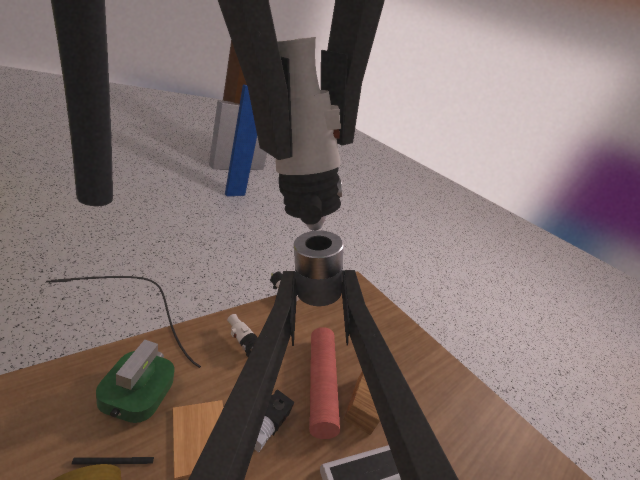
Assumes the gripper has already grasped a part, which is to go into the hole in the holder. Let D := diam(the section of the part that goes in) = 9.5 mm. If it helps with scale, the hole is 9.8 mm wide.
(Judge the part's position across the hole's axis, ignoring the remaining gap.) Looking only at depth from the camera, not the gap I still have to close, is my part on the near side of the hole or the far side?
It's on the far side.
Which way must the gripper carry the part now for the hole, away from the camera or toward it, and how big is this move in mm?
Toward the camera, 1.7 mm.
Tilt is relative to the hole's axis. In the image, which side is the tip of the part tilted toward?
Right
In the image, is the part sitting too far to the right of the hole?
No
